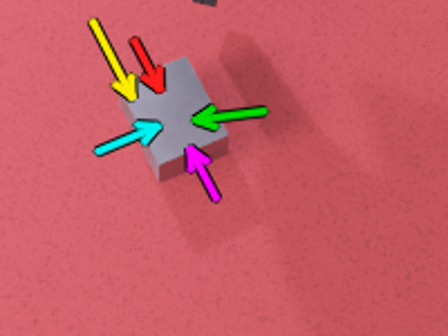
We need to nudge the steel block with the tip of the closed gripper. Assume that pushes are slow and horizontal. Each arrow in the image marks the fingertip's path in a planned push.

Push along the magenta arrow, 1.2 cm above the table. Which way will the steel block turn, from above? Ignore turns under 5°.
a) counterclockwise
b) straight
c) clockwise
b

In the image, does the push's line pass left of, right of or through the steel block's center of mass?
Through it

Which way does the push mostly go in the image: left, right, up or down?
up
